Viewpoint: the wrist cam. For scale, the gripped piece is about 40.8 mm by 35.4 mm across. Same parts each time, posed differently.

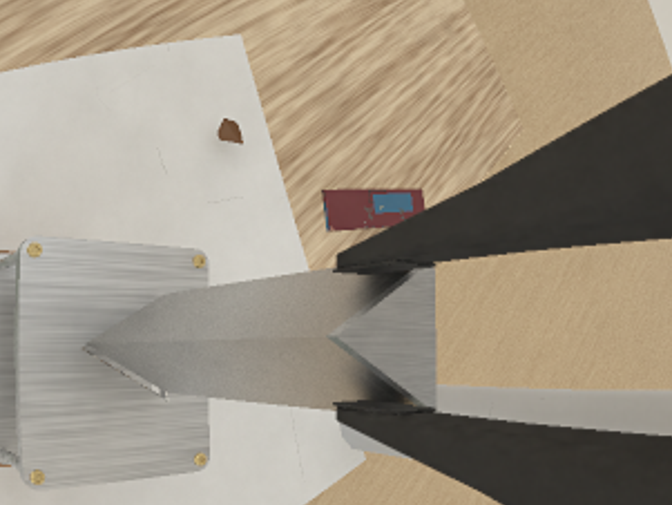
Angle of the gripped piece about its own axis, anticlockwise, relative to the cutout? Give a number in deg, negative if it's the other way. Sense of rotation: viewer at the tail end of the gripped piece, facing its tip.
0
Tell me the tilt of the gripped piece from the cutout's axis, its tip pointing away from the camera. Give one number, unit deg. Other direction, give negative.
1
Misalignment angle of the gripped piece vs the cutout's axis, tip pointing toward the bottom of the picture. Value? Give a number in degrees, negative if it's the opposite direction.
1
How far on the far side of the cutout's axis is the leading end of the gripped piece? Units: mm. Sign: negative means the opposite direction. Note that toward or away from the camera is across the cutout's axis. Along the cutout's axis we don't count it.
-1.5
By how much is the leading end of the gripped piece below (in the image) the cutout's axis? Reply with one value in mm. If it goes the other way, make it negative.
-1.9
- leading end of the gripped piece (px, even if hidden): (138, 343)

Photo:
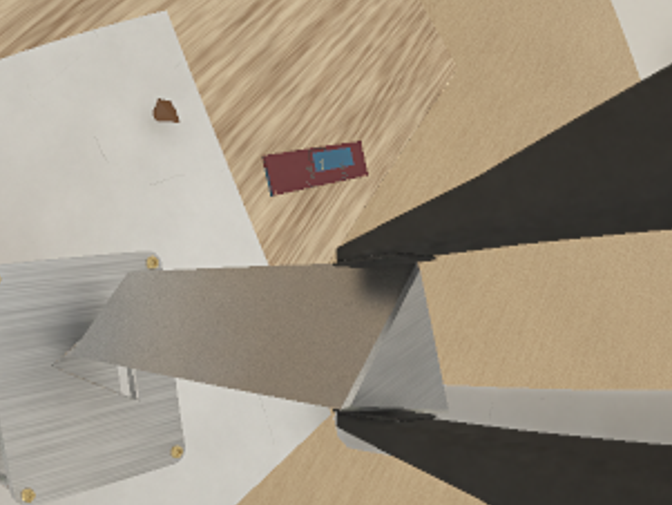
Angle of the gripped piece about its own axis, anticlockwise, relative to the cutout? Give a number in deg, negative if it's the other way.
15
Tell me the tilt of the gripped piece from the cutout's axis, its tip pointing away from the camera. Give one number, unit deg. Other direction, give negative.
0
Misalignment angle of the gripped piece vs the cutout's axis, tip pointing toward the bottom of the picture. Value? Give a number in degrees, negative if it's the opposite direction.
-3
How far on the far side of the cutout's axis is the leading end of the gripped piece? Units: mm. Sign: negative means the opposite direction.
-3.1
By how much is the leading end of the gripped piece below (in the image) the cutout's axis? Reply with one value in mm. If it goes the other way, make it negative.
-10.5
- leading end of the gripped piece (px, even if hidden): (119, 330)

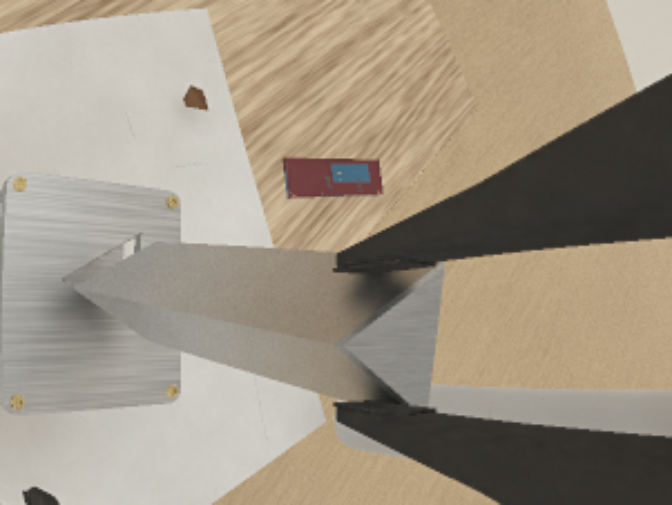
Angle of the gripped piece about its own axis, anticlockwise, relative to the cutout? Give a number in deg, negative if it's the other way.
-1
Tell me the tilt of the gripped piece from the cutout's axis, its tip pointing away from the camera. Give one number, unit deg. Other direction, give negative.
3
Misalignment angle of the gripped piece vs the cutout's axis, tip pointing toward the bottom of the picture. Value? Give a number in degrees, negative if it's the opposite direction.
-8
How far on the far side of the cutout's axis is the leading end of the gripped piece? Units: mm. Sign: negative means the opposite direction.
-6.4
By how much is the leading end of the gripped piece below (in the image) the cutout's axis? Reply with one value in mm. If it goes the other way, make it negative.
4.2
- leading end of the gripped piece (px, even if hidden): (125, 290)

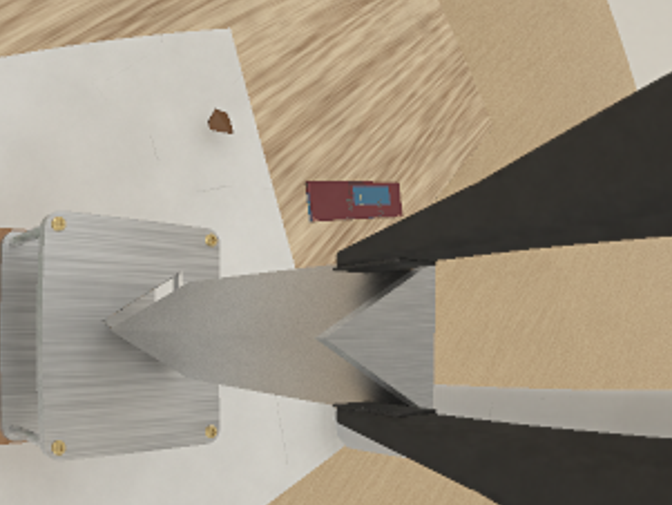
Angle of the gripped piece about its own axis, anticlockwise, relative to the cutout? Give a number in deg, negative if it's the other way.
0
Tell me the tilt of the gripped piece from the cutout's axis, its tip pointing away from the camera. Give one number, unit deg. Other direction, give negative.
9
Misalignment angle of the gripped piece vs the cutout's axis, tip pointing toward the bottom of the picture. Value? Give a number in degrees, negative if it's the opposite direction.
-1
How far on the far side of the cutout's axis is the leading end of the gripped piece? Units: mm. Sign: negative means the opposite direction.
-0.8
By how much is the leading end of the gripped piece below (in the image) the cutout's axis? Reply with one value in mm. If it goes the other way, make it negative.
3.3
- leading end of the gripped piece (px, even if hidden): (162, 329)

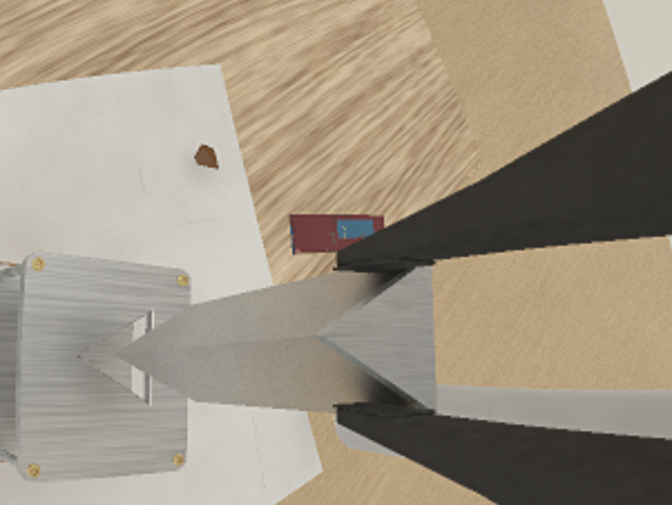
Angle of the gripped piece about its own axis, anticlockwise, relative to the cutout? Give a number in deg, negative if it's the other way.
2
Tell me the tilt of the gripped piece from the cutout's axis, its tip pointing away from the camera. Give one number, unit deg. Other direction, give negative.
10
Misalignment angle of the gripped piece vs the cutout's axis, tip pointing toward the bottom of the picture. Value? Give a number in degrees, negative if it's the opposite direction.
2
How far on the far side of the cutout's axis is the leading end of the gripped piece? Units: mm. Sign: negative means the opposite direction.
1.3
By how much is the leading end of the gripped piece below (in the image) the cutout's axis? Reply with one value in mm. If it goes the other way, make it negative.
-2.1
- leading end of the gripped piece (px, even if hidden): (166, 353)

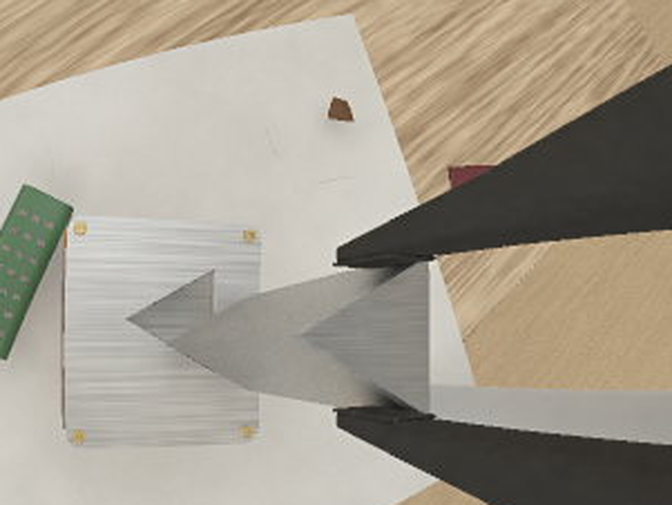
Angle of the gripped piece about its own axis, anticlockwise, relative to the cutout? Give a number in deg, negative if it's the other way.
0
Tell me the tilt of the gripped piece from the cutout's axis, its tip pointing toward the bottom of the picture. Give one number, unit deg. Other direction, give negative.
3
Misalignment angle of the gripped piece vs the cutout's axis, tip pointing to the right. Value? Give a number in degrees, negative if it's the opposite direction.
-2
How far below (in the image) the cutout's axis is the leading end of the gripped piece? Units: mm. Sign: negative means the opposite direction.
10.2
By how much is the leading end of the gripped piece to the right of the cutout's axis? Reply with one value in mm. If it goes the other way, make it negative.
14.9
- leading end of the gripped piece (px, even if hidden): (220, 343)

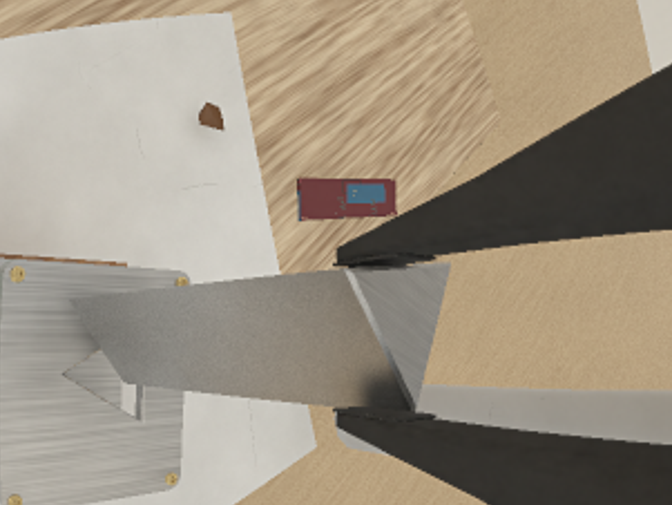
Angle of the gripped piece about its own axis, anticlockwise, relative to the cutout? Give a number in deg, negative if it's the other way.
-23
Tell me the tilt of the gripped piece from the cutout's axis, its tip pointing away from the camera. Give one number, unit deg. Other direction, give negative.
3
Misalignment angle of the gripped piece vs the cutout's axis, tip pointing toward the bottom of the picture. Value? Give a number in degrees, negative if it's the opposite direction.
6
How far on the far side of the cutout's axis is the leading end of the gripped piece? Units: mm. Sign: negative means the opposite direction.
-7.7
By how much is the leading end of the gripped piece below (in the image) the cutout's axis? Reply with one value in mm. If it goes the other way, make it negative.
-18.2
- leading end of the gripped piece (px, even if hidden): (116, 324)
